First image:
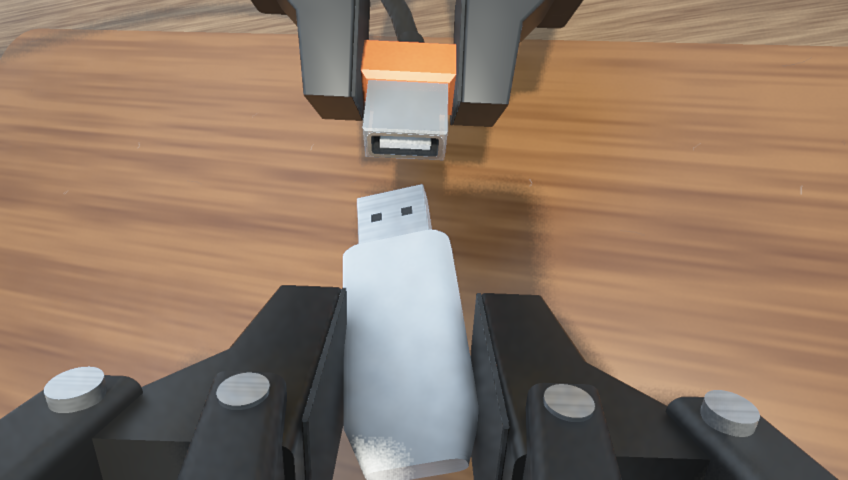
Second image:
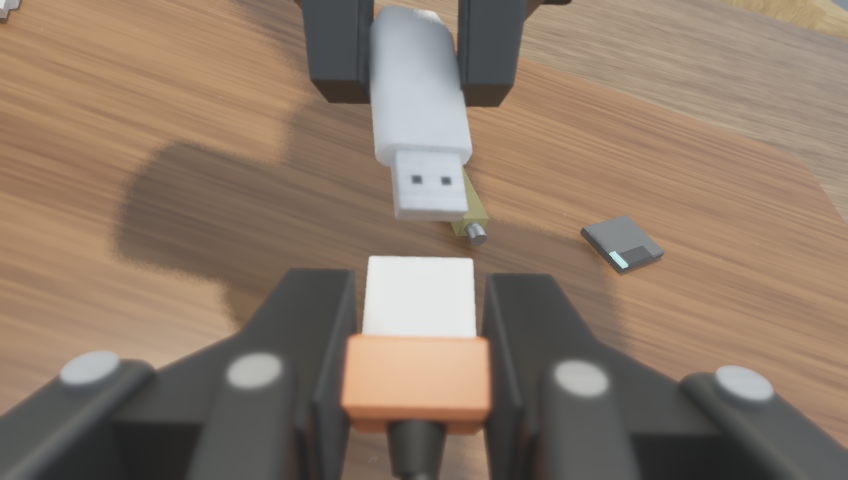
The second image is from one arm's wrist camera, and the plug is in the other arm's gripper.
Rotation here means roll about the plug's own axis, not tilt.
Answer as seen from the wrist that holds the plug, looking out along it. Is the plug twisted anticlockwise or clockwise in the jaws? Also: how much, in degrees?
14 degrees anticlockwise
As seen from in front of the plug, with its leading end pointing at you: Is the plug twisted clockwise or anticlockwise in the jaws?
clockwise
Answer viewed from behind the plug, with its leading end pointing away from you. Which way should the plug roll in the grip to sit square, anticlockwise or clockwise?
clockwise
